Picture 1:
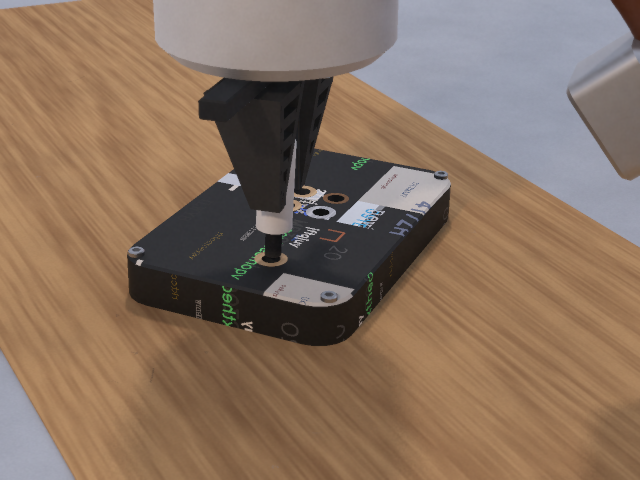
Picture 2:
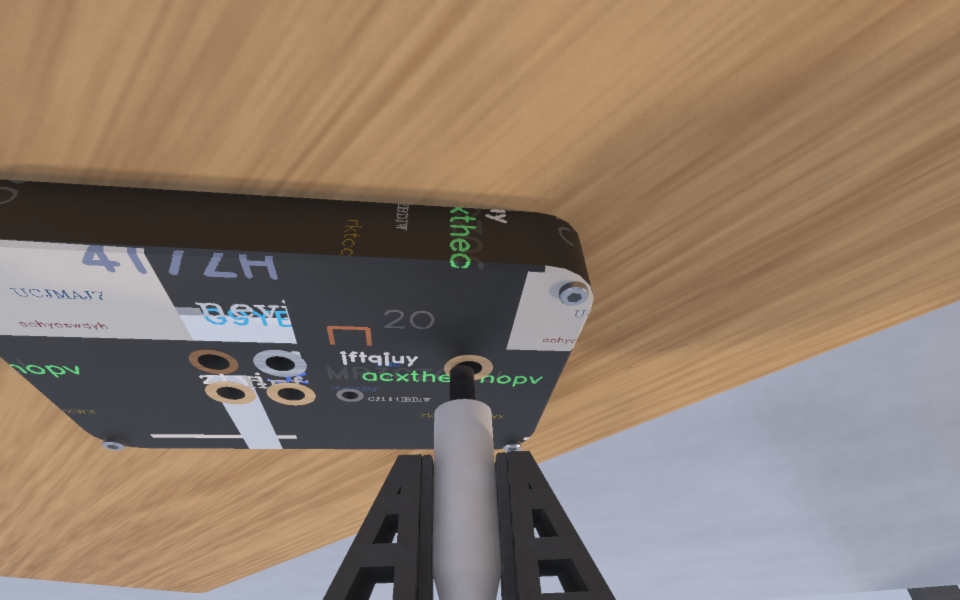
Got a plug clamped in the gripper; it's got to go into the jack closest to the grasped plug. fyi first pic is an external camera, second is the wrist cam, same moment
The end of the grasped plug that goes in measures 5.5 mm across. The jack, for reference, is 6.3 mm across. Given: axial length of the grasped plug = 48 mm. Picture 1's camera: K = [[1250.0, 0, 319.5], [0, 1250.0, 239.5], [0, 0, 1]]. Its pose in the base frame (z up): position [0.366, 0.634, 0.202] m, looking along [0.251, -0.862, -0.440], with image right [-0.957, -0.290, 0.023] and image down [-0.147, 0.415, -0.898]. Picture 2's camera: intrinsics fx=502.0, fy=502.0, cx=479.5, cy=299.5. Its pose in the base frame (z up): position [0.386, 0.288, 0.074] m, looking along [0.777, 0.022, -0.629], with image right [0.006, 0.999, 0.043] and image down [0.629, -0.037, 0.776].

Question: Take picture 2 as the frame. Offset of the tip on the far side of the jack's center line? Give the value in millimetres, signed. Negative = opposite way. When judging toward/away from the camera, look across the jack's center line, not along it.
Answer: 0.0
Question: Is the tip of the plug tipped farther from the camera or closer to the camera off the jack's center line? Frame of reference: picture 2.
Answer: Farther
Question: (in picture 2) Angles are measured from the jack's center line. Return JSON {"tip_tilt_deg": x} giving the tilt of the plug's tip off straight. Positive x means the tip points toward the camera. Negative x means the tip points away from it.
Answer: {"tip_tilt_deg": -2}
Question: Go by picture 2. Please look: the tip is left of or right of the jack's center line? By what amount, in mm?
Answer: 1.6 mm left
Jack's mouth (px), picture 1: (271, 258)
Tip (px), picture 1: (272, 256)
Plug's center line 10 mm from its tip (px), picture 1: (273, 229)
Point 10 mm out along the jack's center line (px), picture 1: (271, 231)
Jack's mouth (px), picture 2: (468, 368)
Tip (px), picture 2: (461, 369)
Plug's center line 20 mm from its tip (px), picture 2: (464, 454)
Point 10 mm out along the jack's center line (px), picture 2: (469, 408)
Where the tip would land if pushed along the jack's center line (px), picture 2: (461, 368)
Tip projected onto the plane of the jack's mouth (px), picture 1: (272, 256)
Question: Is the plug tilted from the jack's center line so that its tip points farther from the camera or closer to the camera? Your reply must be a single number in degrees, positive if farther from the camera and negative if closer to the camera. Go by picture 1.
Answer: +1
